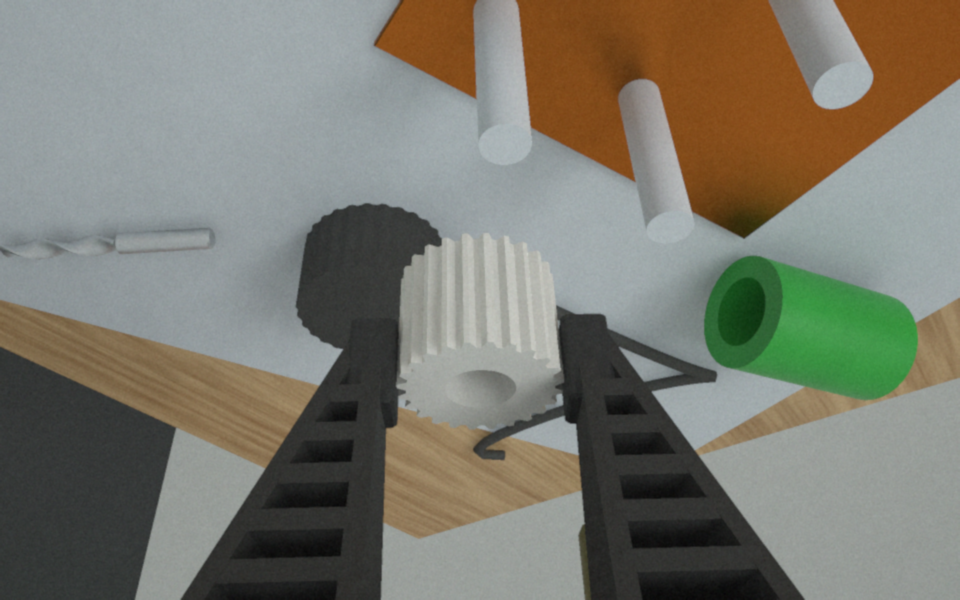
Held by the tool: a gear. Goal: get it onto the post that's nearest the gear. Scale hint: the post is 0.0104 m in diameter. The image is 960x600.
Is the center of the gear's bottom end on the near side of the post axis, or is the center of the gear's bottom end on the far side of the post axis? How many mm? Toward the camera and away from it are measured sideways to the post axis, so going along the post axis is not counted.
0.6 mm to the near side
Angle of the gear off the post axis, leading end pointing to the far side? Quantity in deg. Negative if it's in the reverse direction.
0
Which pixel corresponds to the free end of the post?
[505, 144]
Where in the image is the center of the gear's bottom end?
[477, 284]
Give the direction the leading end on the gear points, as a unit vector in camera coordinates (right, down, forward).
[-0.03, -0.79, 0.61]
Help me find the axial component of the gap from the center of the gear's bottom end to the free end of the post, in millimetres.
35.0
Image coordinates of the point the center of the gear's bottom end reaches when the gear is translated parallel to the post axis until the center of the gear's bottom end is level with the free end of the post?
[472, 144]
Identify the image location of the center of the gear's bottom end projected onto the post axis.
[514, 284]
